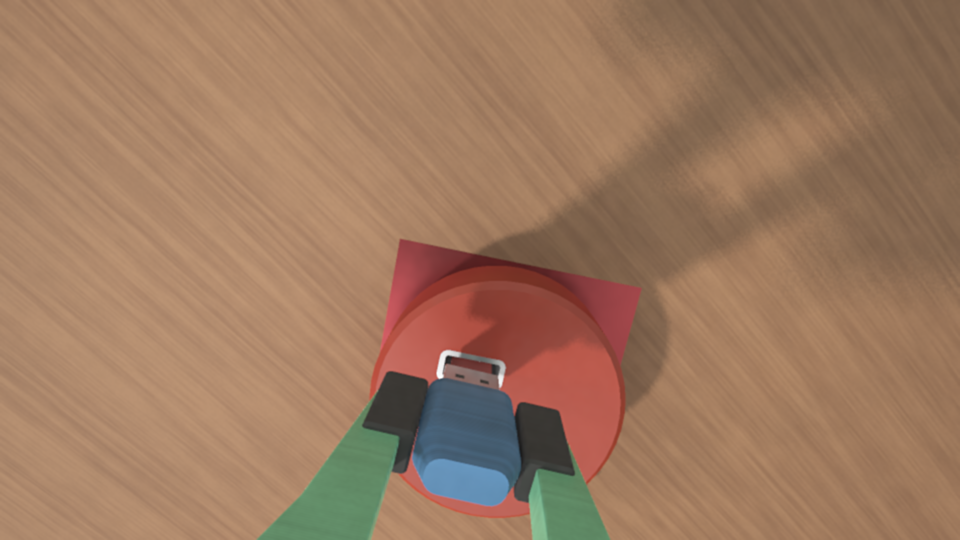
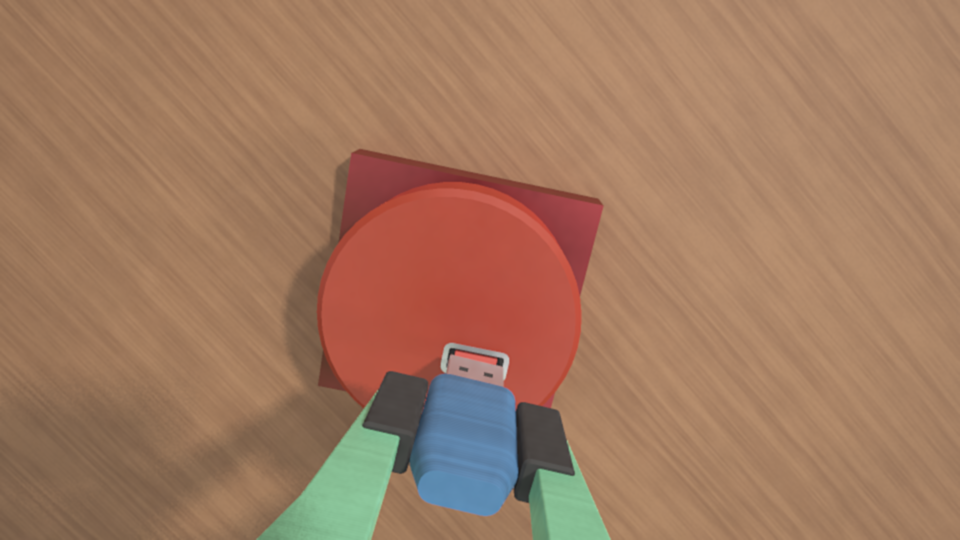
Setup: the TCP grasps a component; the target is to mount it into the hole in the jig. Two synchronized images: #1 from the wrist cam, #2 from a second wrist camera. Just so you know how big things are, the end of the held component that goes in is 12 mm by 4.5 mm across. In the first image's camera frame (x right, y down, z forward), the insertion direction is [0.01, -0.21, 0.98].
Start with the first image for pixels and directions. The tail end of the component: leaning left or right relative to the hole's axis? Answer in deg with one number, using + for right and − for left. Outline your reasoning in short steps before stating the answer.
Leading end at x=469, y=378
30 mm back along its center line: x=467, y=445
If it were straight, that would be at x=464, y=451
The difference has a component of 2.5 px right
At about 5.99 px/mm, that's 2.5 / 5.99 = 0.4 mm
Its tail end leans asin(0.4 / 30) = 1° that way, so its leading end points left
Final answer: 1

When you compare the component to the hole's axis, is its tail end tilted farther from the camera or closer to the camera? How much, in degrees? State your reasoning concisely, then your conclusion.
Leading end at x=469, y=378
30 mm back along its center line: x=467, y=445
If it were straight, that would be at x=464, y=451
The difference has a component of 6.0 px closer to the camera
At about 5.43 px/mm, that's 6.0 / 5.43 = 1.1 mm
Its tail end leans asin(1.1 / 30) = 2° that way, so its leading end points farther from the camera
Final answer: 2° closer

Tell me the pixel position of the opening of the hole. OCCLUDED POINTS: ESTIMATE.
x=471, y=370

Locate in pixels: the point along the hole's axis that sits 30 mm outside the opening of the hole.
x=466, y=438

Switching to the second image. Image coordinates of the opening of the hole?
x=474, y=363

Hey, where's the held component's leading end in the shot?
x=474, y=369

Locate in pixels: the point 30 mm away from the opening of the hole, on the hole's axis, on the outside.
x=468, y=433

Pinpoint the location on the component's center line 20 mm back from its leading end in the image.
x=469, y=417

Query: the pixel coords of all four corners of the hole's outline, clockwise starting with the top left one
x=449, y=347, x=504, y=358, x=499, y=379, x=445, y=368

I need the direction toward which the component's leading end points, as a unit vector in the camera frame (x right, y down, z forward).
[0.04, -0.27, 0.96]

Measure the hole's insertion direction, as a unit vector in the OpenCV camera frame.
[0.03, -0.24, 0.97]

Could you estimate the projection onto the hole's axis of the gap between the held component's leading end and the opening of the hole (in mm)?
4.0

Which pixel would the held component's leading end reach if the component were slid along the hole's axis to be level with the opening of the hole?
x=475, y=362

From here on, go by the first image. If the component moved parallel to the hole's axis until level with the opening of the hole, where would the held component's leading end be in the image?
x=470, y=371
